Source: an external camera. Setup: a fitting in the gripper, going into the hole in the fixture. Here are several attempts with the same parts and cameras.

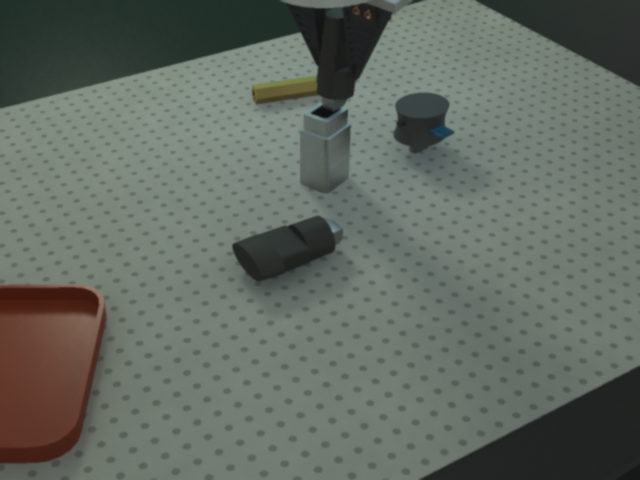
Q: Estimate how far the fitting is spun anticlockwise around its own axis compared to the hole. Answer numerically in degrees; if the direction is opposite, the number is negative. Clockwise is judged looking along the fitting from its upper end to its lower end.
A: -1
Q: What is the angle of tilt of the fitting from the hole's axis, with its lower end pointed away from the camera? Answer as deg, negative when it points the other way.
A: -6
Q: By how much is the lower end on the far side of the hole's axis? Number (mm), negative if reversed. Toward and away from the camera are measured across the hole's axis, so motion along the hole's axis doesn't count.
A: 1
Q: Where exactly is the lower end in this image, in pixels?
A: [333, 107]
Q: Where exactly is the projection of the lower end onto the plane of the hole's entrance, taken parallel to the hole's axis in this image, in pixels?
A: [333, 110]
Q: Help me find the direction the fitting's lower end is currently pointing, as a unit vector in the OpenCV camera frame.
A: [-0.11, 0.86, 0.50]

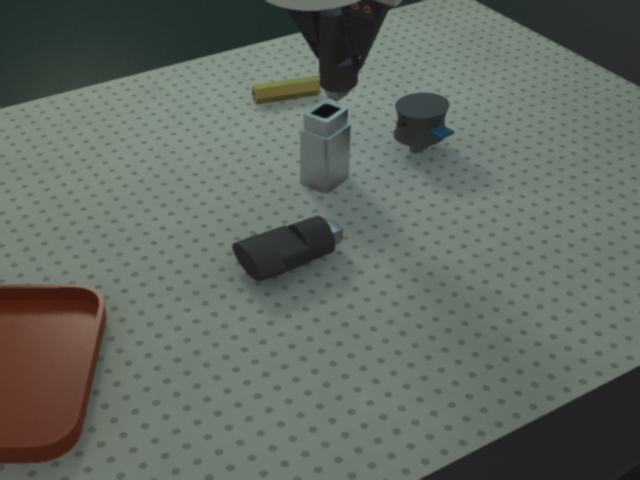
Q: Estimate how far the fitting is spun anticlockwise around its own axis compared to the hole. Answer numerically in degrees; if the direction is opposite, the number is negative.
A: -4
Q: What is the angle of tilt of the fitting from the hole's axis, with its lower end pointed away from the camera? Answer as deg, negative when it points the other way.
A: 5
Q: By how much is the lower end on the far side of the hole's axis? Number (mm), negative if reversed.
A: -2
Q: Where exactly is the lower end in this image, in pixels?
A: [337, 96]
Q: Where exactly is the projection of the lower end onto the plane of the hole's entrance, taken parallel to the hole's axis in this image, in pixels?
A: [337, 112]
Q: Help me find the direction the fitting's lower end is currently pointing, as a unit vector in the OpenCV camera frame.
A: [-0.03, 0.76, 0.65]

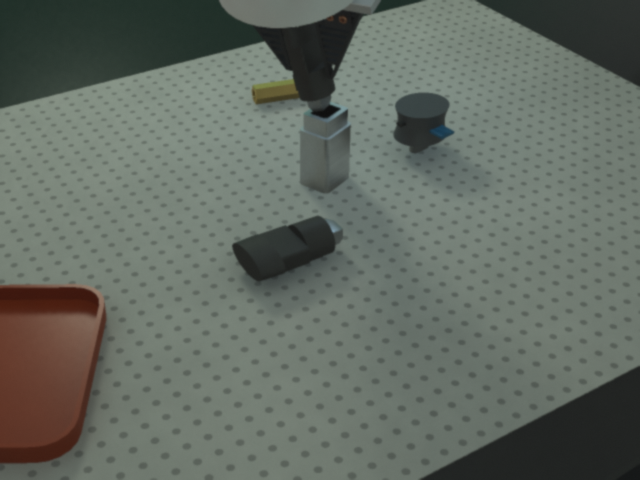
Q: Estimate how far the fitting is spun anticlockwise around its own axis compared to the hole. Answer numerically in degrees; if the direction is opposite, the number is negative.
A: 9
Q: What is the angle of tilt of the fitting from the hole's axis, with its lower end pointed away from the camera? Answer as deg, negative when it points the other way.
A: -6
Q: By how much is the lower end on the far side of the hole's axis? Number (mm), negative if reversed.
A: 2
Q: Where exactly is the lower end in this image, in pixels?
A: [321, 107]
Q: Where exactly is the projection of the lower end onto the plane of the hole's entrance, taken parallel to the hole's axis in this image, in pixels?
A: [321, 109]
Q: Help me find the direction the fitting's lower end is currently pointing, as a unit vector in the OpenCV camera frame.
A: [0.23, 0.85, 0.48]

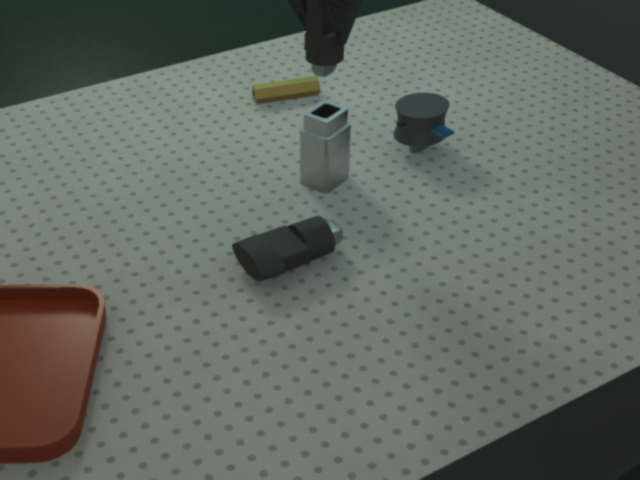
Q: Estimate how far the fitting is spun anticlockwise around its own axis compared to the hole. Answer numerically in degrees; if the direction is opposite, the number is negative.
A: 2
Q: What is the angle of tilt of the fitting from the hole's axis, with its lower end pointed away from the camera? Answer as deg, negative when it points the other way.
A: -3
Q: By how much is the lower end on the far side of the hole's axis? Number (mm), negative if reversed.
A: -2
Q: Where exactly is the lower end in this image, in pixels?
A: [323, 73]
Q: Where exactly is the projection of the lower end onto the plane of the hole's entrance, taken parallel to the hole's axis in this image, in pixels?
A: [323, 112]
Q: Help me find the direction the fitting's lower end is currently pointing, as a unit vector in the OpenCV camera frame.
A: [-0.04, 0.84, 0.55]

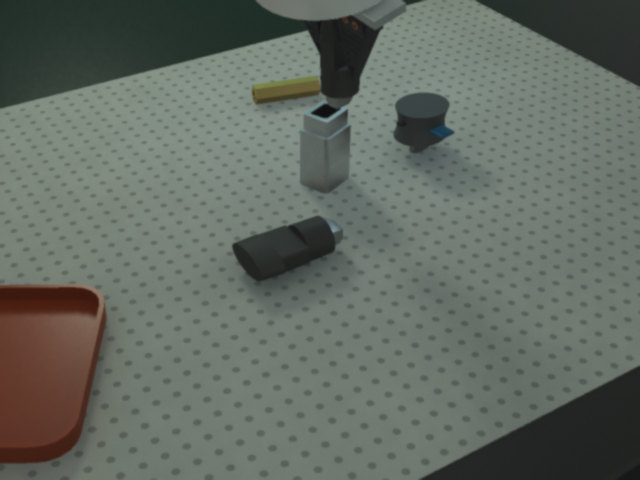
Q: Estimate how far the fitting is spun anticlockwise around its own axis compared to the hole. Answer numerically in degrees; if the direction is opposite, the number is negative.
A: -5
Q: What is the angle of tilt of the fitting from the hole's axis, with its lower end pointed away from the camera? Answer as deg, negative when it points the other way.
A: -1
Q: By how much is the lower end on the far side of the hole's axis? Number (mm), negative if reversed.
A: -11
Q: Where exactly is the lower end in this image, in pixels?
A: [339, 104]
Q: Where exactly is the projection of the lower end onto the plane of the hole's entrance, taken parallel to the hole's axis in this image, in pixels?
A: [338, 120]
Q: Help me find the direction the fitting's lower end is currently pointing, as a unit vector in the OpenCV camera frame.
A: [-0.03, 0.82, 0.57]

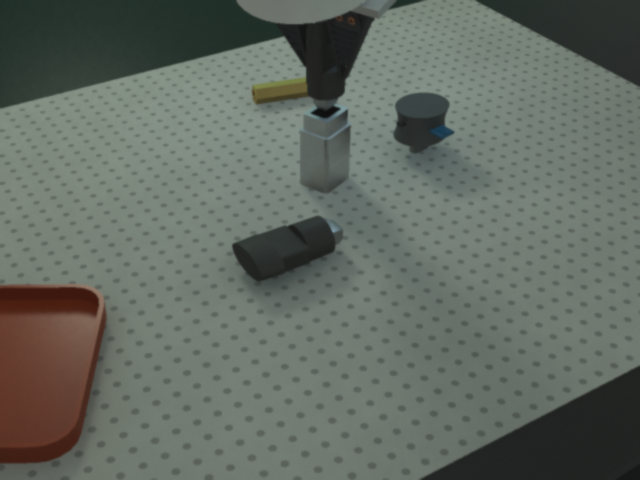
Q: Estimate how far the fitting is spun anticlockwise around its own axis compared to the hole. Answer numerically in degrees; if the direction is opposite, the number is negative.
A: 0
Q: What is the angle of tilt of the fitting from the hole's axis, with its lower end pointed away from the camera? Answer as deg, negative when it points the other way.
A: 0
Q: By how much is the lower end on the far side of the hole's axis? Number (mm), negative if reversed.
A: 0
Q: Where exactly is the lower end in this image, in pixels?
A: [325, 105]
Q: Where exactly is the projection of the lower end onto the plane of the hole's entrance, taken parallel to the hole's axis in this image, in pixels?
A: [325, 110]
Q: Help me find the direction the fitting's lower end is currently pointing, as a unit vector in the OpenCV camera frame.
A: [-0.01, 0.81, 0.59]

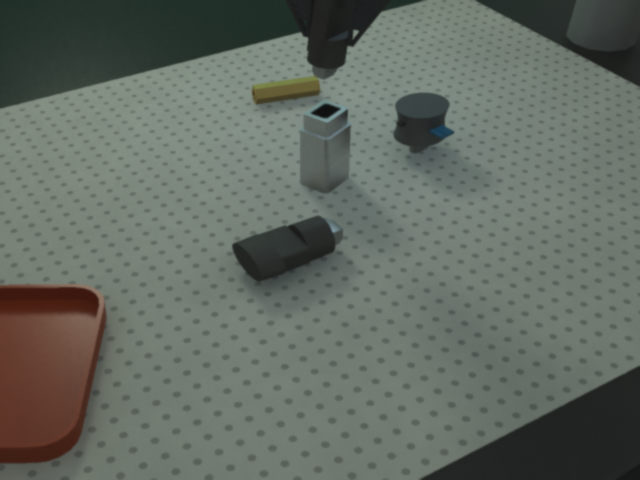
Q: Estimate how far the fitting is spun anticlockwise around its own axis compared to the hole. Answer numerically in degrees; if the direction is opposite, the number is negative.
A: 0
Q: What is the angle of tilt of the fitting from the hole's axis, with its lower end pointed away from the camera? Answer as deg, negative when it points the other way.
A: -2
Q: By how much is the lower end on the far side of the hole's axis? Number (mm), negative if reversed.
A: -2
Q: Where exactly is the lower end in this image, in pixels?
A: [324, 75]
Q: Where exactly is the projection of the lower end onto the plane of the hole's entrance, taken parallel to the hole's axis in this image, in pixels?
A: [323, 112]
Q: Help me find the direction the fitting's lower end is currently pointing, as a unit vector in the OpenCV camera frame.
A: [-0.13, 0.82, 0.56]

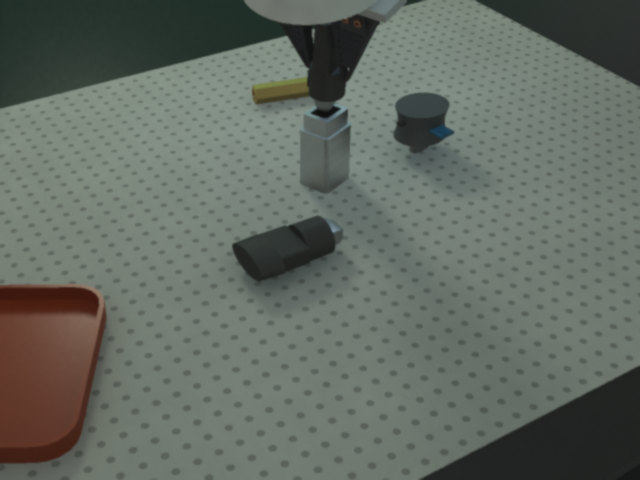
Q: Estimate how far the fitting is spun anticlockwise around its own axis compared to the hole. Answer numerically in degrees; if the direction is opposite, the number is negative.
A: 13
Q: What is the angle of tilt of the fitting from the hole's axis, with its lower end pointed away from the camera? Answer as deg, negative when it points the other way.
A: 0
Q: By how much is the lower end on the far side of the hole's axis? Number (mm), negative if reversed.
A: 0
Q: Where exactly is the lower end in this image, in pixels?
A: [325, 106]
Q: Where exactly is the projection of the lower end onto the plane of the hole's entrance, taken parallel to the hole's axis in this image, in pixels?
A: [325, 110]
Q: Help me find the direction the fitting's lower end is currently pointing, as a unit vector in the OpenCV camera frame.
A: [-0.06, 0.81, 0.59]
